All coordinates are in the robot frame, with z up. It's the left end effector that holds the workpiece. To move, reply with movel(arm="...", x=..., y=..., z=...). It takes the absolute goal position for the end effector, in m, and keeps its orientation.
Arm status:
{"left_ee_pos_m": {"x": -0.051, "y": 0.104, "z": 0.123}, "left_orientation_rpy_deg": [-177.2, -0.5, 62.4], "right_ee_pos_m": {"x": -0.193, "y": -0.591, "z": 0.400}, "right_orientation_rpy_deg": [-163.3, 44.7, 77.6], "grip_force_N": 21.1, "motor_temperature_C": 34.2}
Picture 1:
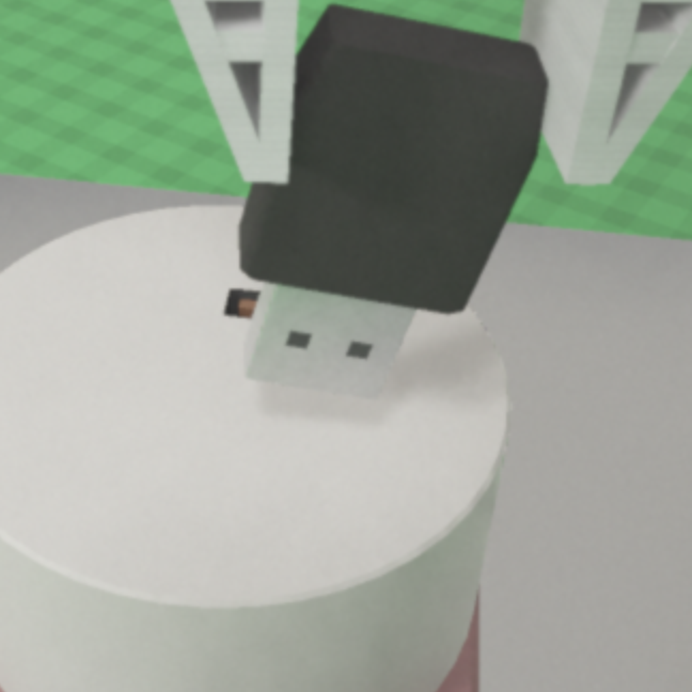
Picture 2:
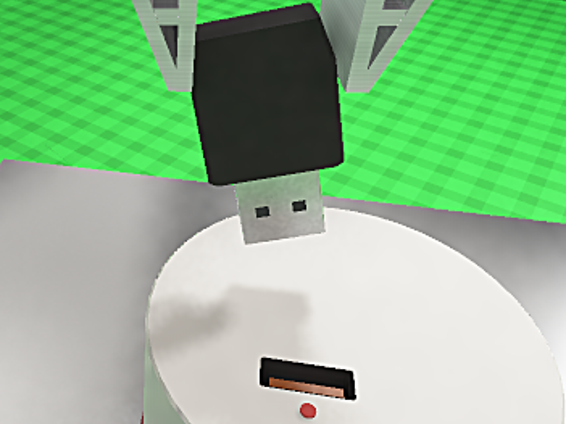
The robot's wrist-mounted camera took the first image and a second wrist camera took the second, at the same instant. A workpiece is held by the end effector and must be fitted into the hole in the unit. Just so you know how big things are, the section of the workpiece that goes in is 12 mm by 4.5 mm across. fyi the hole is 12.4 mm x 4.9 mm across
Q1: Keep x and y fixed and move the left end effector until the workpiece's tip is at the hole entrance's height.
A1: movel(arm="left", x=-0.051, y=0.104, z=0.114)
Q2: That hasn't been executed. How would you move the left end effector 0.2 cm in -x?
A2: movel(arm="left", x=-0.053, y=0.104, z=0.123)
